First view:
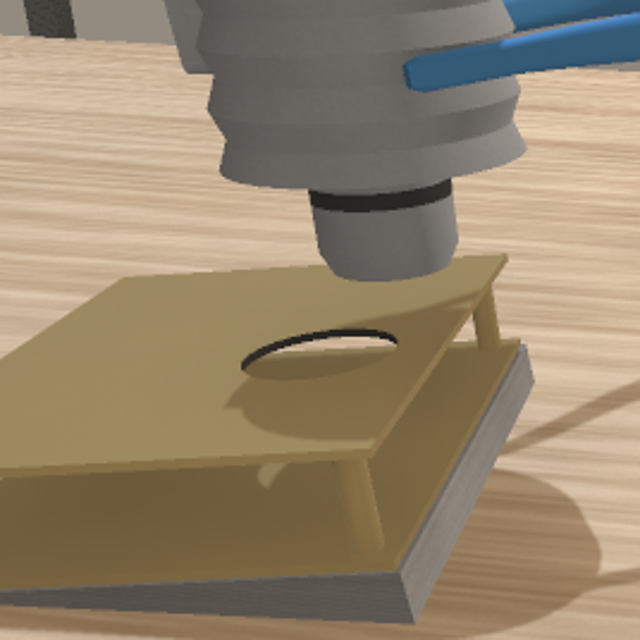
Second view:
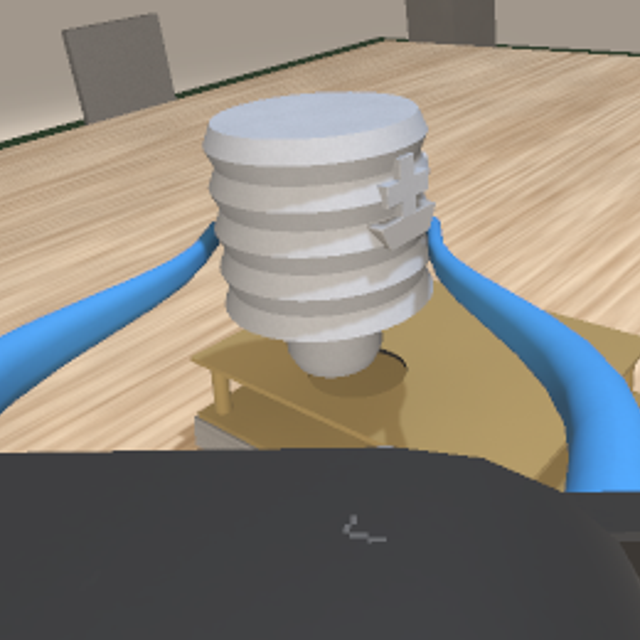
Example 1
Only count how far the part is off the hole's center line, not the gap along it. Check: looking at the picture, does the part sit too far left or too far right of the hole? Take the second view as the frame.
Too far left

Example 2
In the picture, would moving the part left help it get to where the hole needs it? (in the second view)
No

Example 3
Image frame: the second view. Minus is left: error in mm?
-5.4 mm

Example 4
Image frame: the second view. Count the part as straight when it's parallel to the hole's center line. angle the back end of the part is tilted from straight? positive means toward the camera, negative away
+2°

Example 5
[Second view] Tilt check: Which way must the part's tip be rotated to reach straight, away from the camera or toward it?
The tip must be rotated 2° toward the camera.

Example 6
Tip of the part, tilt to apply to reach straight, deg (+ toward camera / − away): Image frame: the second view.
2°

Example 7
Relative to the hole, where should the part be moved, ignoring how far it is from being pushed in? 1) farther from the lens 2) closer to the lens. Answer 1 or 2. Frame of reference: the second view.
1

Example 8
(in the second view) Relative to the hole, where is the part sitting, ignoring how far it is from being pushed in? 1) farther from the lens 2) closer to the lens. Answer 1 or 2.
2

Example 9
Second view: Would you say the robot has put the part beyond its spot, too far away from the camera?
No
